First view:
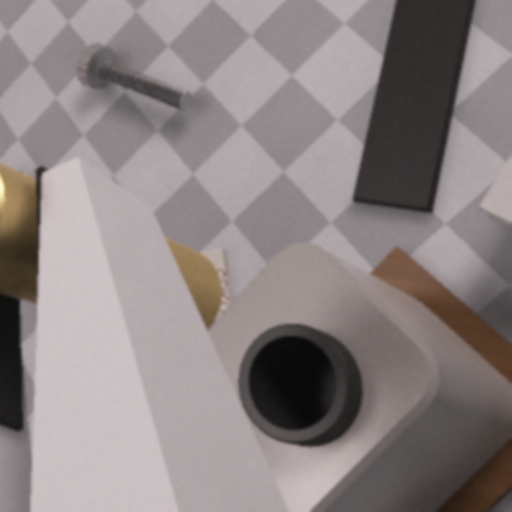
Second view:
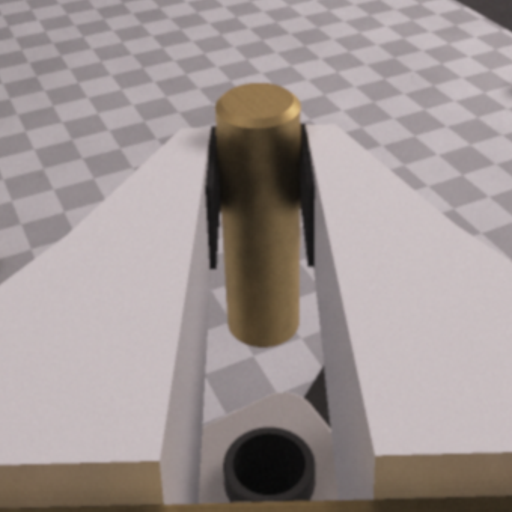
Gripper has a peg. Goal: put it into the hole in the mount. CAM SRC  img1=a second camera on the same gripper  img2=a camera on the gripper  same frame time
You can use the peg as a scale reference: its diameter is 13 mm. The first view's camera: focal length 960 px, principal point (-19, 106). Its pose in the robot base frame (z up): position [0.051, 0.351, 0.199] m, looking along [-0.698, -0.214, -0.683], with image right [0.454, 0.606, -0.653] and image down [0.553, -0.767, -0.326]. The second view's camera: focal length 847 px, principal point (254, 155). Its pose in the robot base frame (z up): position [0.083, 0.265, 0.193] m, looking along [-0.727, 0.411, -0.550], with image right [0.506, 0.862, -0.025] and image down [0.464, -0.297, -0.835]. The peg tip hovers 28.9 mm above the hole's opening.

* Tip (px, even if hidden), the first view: (182, 297)
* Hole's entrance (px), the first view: (291, 382)
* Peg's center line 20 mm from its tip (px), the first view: (97, 265)
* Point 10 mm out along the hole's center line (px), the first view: (261, 373)
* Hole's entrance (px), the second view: (269, 463)
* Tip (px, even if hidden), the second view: (263, 325)
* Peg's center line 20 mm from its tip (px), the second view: (261, 238)
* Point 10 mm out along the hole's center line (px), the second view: (268, 429)
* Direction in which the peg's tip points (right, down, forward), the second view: [0.03, 0.83, 0.55]
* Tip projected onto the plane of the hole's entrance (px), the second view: (266, 430)
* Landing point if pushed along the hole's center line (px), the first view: (276, 332)
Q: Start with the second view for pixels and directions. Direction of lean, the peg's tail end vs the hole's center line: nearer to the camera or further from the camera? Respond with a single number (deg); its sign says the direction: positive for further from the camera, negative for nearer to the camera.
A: 0
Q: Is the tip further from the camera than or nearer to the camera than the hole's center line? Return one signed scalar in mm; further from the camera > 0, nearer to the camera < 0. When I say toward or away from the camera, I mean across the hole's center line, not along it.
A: 7.8
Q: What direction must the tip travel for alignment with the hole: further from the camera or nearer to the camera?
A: Nearer
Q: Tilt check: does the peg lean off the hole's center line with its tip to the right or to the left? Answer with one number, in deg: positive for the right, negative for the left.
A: 0
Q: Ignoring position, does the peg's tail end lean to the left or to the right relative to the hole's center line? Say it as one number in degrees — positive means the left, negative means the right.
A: 0
